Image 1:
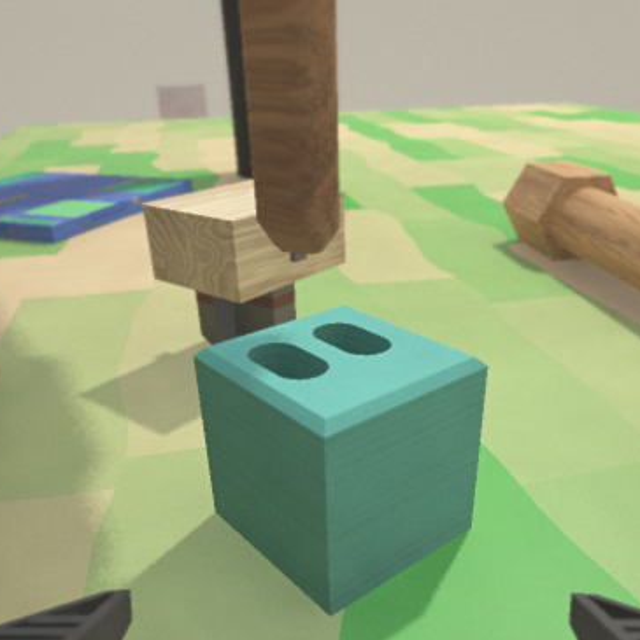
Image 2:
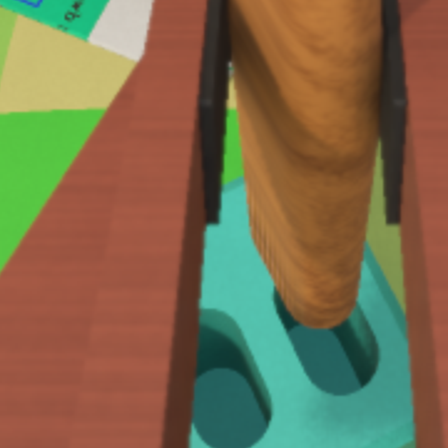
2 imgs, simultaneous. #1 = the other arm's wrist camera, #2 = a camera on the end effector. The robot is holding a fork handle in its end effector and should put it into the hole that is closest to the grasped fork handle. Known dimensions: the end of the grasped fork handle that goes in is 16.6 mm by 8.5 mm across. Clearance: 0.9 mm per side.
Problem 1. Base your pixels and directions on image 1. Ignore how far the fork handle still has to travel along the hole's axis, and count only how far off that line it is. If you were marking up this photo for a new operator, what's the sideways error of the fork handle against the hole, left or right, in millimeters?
Right, 3.0 mm

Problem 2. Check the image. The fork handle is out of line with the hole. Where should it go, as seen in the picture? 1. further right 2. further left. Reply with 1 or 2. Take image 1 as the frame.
2

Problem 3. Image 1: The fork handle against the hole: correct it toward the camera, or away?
away

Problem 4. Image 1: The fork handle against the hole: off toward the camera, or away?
toward the camera
